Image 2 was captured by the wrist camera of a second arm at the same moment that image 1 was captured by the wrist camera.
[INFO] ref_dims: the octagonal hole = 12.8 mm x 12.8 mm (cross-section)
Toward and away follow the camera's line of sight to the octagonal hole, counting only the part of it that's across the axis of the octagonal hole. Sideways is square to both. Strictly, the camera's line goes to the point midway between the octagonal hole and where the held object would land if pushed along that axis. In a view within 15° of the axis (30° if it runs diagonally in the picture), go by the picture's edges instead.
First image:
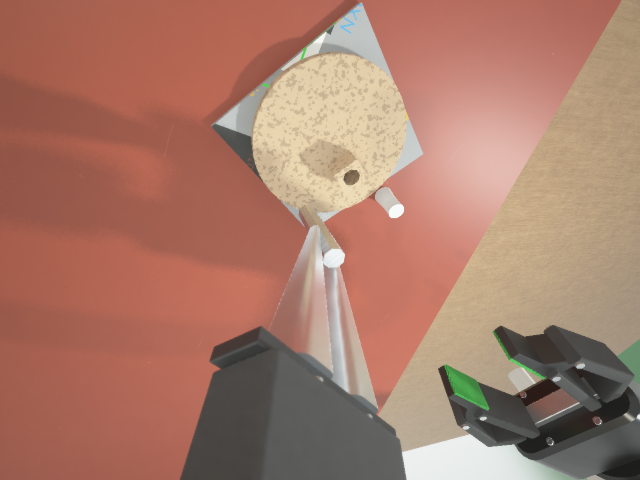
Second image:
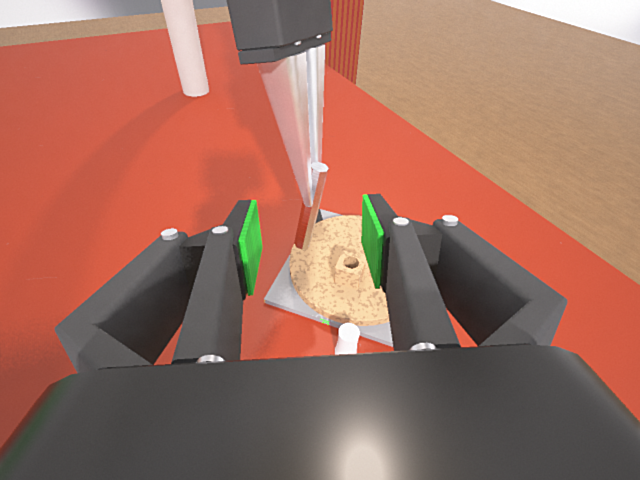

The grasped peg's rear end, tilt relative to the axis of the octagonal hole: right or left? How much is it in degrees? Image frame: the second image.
Right, 9 deg
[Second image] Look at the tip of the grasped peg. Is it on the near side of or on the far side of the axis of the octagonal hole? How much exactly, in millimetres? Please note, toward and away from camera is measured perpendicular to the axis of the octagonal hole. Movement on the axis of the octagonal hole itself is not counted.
Far side, 12.9 mm
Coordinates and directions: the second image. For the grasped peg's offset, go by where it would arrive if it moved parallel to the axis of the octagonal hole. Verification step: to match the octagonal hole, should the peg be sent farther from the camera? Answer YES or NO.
NO
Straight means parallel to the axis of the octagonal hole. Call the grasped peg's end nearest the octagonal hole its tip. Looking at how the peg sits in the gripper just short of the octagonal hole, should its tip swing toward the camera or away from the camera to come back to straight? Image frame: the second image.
Its tip should swing 7° away from the camera.
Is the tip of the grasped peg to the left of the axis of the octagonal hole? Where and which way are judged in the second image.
Yes
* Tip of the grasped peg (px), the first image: [306, 212]
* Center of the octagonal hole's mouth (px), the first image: [351, 177]
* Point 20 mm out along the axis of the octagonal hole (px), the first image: [360, 190]
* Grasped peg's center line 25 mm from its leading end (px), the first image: [314, 224]
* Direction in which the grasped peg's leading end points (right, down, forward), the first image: [-0.25, -0.44, 0.86]
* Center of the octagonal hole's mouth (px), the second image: [351, 262]
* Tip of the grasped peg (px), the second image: [301, 244]
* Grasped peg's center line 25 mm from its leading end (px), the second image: [307, 221]
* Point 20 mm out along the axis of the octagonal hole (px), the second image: [353, 245]
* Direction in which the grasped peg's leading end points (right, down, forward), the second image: [-0.20, 0.75, 0.63]
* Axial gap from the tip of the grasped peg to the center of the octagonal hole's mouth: 3.7 mm
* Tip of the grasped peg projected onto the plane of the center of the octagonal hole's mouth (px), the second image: [302, 247]
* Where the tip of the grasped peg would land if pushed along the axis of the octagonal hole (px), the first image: [305, 209]
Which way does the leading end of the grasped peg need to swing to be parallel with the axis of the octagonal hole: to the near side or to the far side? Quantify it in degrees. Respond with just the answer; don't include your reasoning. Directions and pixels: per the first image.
Near side, 10 deg
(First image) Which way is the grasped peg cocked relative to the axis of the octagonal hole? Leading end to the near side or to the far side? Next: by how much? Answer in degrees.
Far side, 10 deg
